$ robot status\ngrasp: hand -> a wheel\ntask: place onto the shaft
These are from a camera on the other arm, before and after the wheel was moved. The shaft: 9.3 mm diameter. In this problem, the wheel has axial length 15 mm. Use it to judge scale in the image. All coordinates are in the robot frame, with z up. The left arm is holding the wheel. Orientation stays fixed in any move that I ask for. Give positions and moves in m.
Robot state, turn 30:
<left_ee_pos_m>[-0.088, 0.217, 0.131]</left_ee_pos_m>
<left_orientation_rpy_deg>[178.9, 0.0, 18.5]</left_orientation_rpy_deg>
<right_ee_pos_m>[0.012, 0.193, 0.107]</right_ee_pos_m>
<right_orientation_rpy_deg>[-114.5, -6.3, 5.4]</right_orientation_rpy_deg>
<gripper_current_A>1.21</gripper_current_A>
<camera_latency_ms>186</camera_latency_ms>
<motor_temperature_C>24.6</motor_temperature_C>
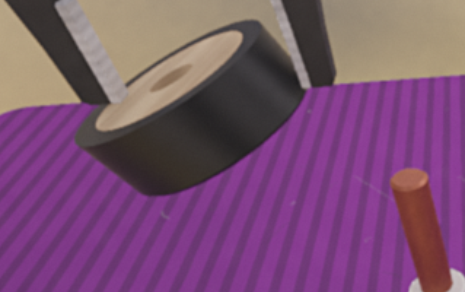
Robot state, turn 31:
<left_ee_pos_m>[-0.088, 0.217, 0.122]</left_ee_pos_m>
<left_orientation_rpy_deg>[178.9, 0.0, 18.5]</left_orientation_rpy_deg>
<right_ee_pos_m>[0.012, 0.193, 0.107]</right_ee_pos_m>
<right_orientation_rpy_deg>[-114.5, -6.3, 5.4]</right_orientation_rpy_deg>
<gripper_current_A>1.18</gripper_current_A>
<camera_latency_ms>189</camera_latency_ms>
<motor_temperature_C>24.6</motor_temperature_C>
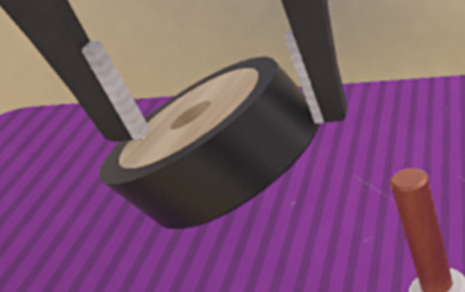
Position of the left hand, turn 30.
[-0.088, 0.217, 0.131]
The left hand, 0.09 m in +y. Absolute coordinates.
[-0.088, 0.307, 0.122]
